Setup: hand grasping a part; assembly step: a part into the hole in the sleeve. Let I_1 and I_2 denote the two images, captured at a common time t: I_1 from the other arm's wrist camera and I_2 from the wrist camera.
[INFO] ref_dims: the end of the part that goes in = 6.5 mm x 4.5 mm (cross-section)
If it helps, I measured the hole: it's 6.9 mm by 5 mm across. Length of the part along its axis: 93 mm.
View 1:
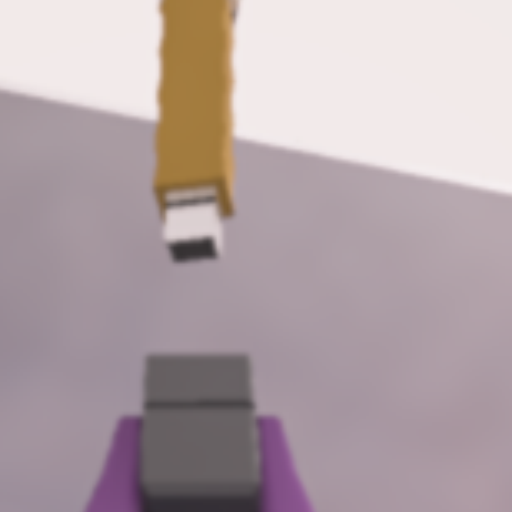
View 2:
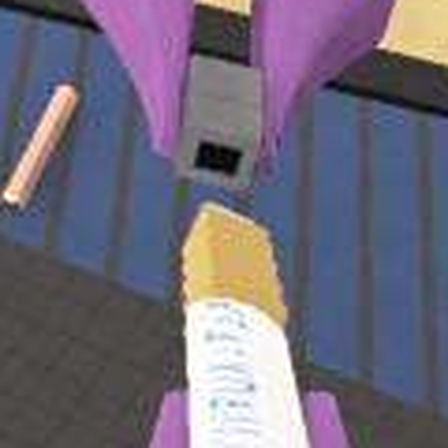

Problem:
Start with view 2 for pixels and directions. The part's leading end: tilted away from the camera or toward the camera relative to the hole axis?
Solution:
away

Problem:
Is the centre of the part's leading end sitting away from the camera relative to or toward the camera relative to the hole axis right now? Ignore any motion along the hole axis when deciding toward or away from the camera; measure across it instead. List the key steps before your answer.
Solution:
View 2: leading end at (223, 225), hole at (218, 158)
View 1: leading end at (193, 249), hole at (198, 388)
Let g be the gap along the axis, d the offset away from view 2's camera, and s the offset to the right in view 2
s ≈ 1.1 mm
In view 2 it looks 9.3 mm out along the axis: 0.49 g + 0.87 d = 9.3
In view 1 it looks 17.8 mm out along the axis: 0.59 g - 0.78 d + 0.19 s = 17.8
Solving: g = 25.2 mm, d = -3.5 mm
Final answer: toward

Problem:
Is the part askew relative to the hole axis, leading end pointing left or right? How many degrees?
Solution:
left, 2°
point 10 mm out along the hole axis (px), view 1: (197, 339)
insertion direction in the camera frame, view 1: [0.01, 0.65, -0.76]
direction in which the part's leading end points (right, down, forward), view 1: [-0.01, 0.84, -0.54]
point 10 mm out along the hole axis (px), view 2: (216, 191)
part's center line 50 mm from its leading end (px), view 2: (237, 339)
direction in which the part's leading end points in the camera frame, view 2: [-0.03, -0.37, 0.93]
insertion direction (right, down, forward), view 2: [0.02, -0.62, 0.79]
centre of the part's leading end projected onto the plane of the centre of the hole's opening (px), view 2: (226, 139)
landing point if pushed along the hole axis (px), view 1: (194, 363)
